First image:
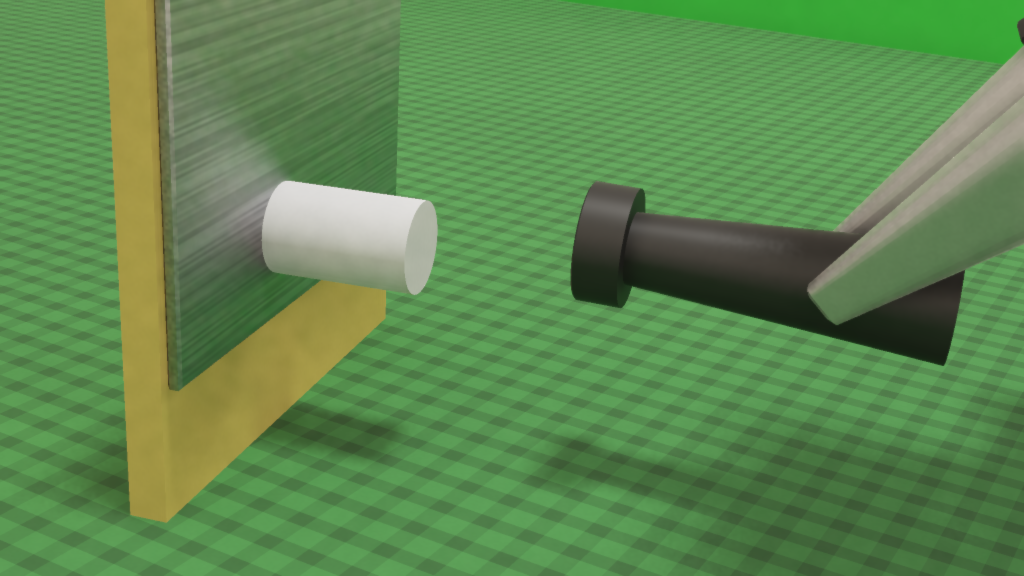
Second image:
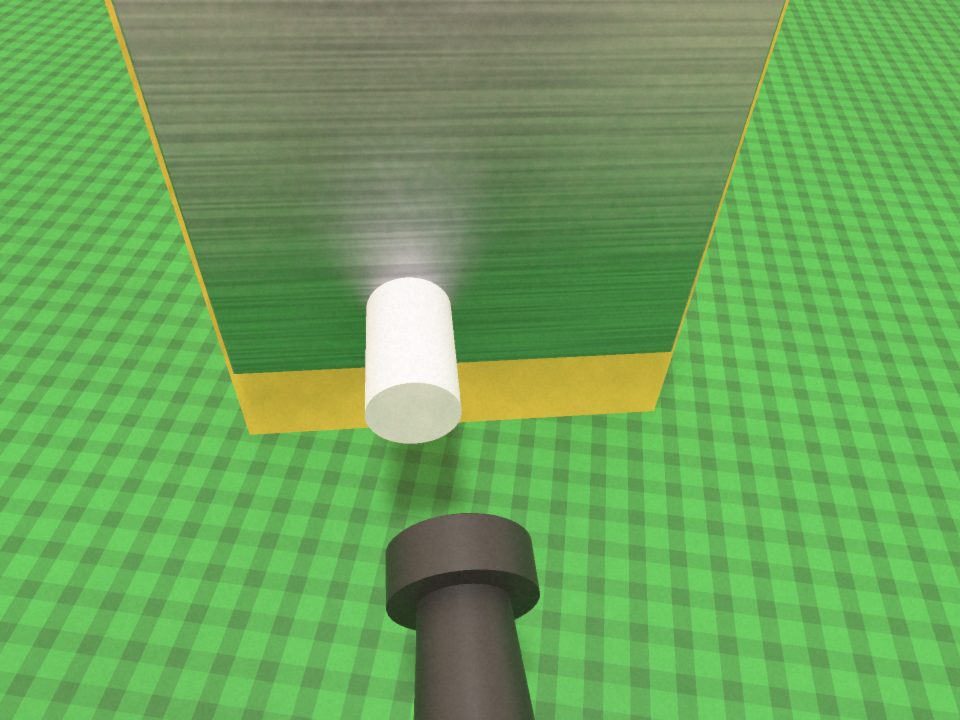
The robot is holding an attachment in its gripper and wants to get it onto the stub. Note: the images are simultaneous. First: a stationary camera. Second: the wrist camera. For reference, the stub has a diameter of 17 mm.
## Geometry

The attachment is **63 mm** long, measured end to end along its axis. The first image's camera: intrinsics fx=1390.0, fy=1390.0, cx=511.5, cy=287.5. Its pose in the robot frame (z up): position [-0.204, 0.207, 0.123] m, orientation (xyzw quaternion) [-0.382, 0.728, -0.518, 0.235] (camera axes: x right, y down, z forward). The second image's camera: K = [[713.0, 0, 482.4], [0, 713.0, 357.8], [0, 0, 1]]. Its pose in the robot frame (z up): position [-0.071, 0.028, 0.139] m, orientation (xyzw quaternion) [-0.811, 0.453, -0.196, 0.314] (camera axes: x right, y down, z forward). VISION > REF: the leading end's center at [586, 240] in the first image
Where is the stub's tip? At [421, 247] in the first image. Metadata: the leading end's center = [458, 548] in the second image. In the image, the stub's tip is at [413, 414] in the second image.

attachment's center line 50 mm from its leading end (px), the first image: [874, 291]
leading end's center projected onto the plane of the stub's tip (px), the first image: [432, 218]
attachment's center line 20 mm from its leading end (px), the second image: [471, 693]
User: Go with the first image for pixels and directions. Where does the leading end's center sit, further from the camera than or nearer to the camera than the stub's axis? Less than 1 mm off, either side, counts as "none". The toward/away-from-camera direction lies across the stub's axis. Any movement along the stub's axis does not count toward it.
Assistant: further
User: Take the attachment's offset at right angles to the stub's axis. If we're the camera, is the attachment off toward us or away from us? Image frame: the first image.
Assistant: away from us
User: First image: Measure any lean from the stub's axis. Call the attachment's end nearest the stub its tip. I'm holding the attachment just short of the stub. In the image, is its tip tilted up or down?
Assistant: Up
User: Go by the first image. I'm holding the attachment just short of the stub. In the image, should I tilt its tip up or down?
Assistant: Down
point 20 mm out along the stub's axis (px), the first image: [528, 263]
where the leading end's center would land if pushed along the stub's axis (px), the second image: [446, 398]
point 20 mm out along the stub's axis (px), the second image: [417, 513]
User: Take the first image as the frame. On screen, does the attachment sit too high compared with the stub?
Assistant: Yes
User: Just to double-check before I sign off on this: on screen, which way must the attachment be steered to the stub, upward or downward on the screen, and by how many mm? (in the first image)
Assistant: Downward, 6 mm
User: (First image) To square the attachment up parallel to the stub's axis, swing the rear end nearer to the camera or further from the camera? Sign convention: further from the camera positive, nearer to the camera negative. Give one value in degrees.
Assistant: -0.7
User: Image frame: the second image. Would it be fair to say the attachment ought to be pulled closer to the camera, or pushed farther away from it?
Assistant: pushed
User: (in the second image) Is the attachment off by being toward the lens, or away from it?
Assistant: Toward the lens, 4 mm.
